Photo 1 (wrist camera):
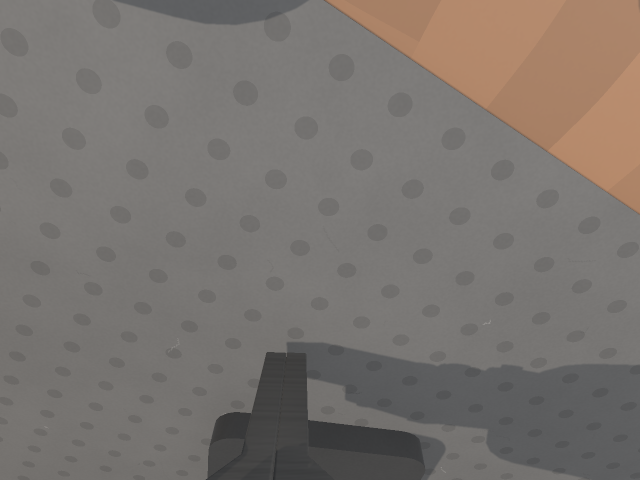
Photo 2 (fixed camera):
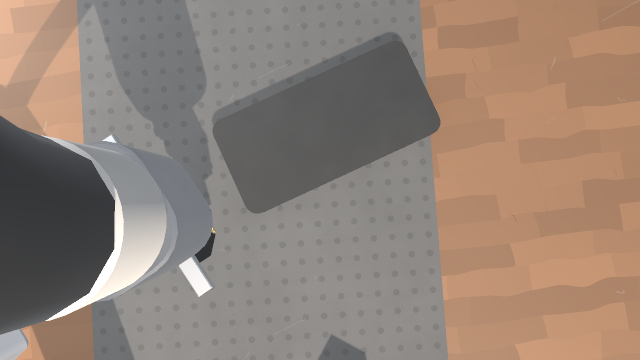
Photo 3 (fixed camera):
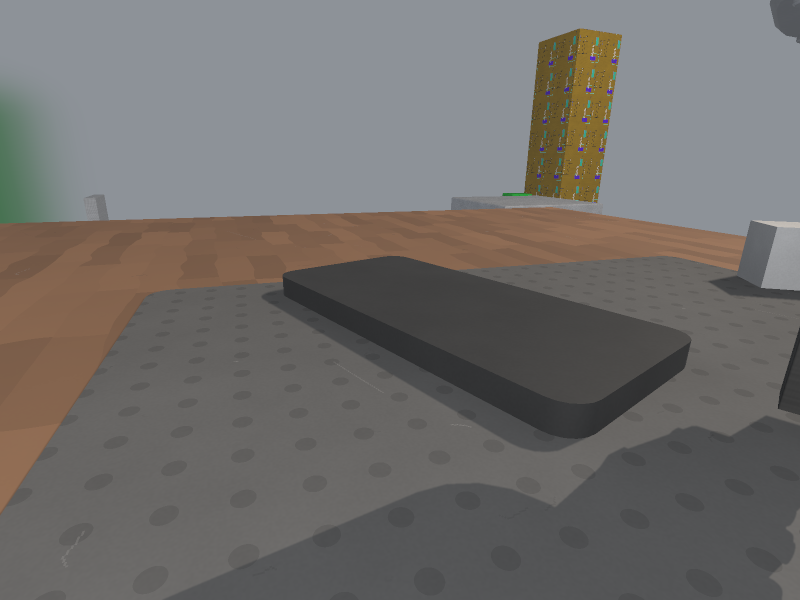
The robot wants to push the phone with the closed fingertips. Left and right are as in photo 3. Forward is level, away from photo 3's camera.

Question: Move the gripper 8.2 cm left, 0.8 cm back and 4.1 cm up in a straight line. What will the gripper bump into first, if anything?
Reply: Nothing
